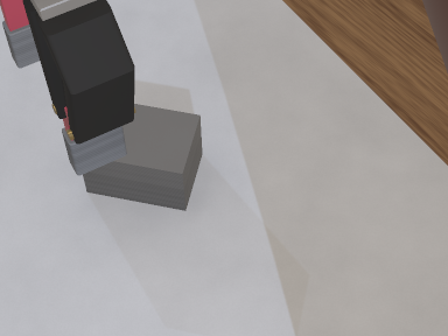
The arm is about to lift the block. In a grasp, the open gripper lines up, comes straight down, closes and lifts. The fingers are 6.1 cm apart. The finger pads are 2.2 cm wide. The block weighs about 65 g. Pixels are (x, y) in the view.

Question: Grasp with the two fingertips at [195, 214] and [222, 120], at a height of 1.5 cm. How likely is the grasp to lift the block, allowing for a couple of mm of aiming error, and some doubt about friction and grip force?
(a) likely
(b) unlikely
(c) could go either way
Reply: c
